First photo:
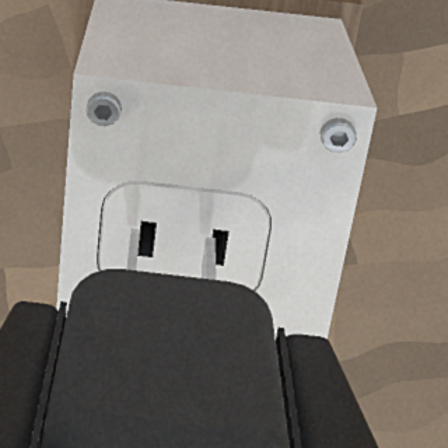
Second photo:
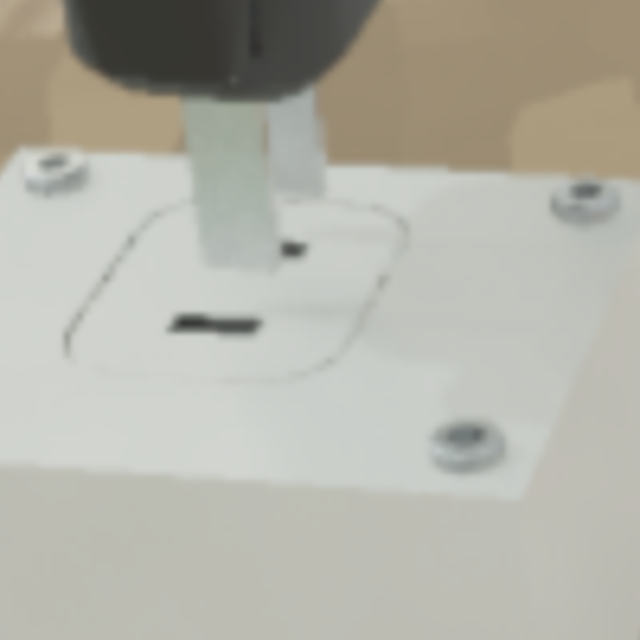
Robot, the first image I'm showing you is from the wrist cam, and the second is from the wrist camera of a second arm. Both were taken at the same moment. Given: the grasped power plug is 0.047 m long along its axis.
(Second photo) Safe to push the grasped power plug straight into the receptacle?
Not yet. Tilt the grasped power plug's rear end 2.6° to the left, pivoting on its tip. Shift the grasped power plug 3 mm to the left and 1 mm toward the viewer. Then push it straight in.
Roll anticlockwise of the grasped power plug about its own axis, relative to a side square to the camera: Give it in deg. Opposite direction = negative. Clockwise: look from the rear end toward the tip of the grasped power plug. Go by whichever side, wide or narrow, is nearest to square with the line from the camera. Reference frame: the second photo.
-20.7
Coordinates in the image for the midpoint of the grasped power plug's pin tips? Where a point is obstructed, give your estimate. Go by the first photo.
[170, 247]
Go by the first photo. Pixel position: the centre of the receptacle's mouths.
[182, 243]
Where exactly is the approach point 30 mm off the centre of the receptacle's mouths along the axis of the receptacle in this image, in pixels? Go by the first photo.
[180, 388]
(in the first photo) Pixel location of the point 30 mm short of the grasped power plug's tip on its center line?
[165, 391]
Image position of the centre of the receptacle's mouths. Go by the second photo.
[239, 286]
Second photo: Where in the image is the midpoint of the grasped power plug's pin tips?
[266, 230]
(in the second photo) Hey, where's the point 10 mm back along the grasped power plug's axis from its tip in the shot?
[254, 118]
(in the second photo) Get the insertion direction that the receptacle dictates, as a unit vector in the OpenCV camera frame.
[0.04, 0.75, 0.66]
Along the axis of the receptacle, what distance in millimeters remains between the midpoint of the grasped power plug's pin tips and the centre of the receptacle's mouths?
4 mm
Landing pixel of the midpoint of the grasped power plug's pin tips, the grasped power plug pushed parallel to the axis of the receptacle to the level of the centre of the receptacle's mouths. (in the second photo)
[274, 274]
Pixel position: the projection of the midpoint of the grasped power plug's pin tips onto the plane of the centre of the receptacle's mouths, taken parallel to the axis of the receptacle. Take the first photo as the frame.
[171, 231]
